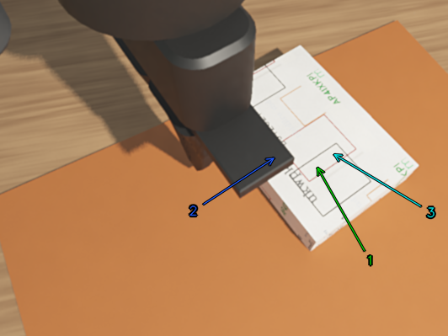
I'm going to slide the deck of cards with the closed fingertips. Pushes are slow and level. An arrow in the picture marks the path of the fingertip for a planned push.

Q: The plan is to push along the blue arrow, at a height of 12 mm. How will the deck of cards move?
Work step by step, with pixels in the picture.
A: The push goes from (203, 204) to (273, 158).
In the picture, it goes mostly right.
The center of mass is at (304, 140).
The push's line passes through the center of mass.
Pushing right, through the center of mass, slides it with almost no turn.
Answer: It slides along with almost no turn.
